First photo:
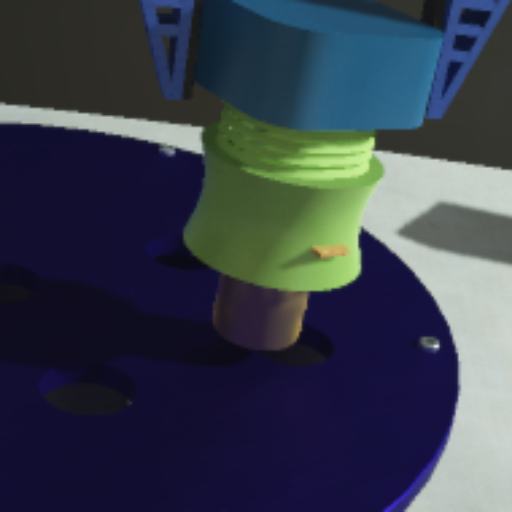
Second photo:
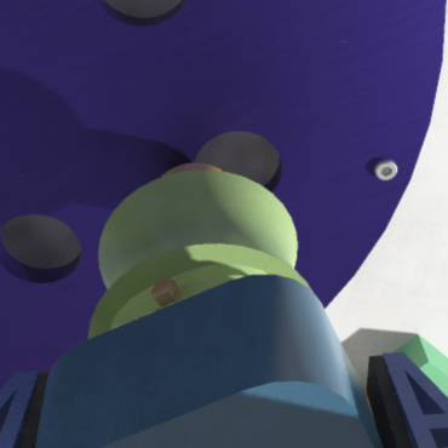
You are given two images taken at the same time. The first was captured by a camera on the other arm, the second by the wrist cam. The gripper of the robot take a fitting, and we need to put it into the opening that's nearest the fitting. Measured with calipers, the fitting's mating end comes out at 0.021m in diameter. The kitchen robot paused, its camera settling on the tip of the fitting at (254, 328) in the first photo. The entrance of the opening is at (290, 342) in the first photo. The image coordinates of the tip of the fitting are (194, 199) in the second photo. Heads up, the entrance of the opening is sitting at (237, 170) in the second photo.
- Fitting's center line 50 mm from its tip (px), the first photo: (297, 130)
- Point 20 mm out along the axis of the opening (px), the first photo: (303, 270)
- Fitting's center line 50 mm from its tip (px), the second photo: (209, 359)
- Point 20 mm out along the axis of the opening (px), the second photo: (242, 218)
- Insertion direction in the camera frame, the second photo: [-0.06, -0.45, 0.89]
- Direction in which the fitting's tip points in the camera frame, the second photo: [-0.11, -0.44, 0.89]
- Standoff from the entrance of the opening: 6 mm
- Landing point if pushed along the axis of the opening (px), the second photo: (194, 186)
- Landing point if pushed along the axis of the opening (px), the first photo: (251, 350)
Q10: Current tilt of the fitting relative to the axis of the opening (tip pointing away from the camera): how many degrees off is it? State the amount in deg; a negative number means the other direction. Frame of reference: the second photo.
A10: 0.3
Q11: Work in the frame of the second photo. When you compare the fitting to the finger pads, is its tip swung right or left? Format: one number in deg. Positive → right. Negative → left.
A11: -3.3
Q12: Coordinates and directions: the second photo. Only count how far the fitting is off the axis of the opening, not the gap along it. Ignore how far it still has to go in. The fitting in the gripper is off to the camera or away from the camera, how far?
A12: Away from the camera, 4 mm.
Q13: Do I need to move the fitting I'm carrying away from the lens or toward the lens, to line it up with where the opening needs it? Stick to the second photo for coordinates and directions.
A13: I need to move it toward the lens.
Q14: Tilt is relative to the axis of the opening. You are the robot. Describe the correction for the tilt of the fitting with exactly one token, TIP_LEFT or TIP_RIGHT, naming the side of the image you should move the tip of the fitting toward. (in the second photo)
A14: TIP_RIGHT
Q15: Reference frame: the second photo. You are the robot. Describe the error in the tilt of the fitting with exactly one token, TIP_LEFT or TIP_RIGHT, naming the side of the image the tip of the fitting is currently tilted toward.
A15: TIP_LEFT
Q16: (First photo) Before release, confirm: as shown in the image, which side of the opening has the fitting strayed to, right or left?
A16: Left
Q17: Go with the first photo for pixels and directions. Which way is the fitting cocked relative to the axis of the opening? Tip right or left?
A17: Left
